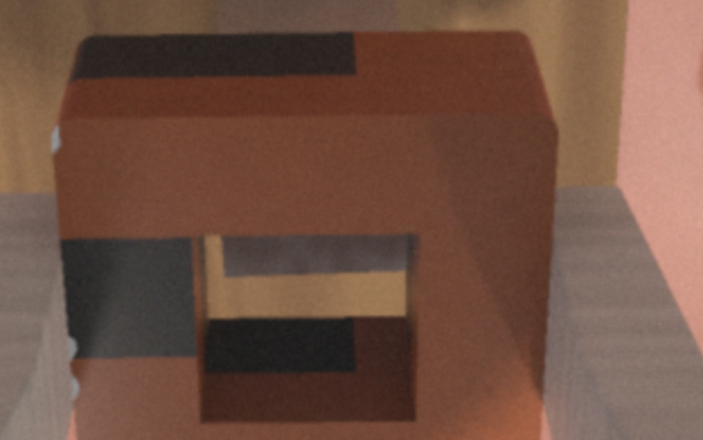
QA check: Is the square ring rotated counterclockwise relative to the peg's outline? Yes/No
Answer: No
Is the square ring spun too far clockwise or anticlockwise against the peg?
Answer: clockwise
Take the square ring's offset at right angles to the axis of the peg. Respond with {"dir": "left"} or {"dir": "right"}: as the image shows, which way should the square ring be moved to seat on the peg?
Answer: {"dir": "right"}
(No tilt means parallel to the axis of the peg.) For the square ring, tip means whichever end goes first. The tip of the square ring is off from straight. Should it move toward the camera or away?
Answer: toward
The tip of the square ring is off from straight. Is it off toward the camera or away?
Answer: away
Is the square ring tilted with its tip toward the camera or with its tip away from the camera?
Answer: It's tilted 7° with its tip away from the camera.
